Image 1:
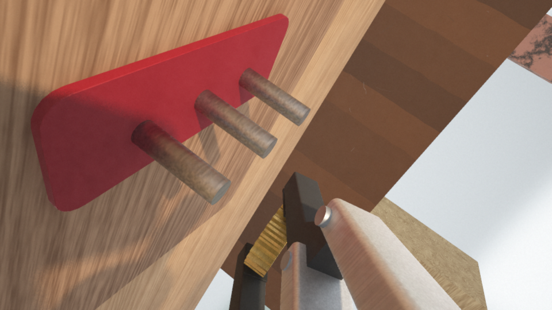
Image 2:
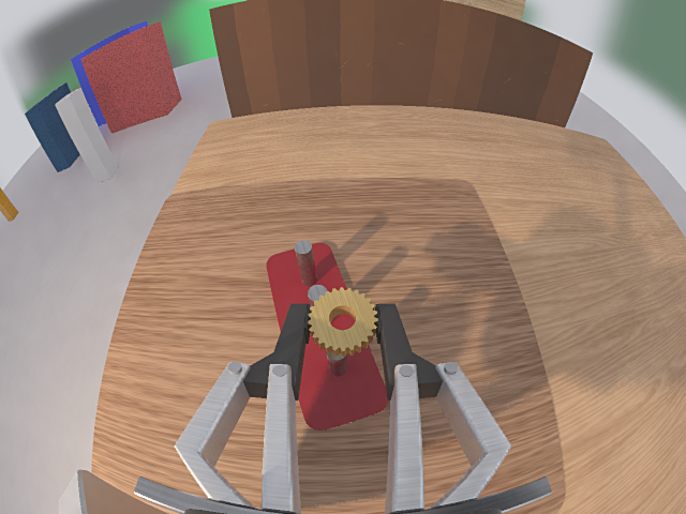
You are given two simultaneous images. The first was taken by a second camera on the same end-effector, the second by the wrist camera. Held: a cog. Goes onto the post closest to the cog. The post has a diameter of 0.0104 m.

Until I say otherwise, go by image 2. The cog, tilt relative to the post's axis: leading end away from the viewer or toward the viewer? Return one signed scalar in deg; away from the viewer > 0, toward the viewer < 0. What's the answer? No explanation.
0

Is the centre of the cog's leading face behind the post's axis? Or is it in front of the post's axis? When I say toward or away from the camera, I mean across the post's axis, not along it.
Behind

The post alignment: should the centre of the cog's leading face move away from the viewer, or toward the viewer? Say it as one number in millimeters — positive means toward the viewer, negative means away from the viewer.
4.4

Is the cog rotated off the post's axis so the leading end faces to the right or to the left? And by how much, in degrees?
2 deg right
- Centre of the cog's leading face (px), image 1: [267, 229]
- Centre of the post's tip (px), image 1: [221, 192]
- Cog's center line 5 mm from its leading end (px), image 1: [279, 237]
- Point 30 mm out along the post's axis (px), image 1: [291, 247]
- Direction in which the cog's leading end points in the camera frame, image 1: [-0.82, -0.55, 0.18]
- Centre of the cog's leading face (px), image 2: [343, 325]
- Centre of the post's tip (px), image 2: [336, 349]
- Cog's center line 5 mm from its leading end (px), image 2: [342, 320]
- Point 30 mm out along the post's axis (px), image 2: [334, 326]
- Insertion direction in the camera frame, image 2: [0.01, 0.59, 0.81]
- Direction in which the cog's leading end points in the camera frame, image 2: [0.04, 0.59, 0.80]
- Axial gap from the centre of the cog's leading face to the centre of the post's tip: 20.0 mm
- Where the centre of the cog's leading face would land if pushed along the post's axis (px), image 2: [343, 340]
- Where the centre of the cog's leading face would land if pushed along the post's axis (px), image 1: [224, 195]

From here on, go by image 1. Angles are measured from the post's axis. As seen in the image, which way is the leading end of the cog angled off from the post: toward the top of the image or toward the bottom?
bottom

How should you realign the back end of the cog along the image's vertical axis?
Tilt it down
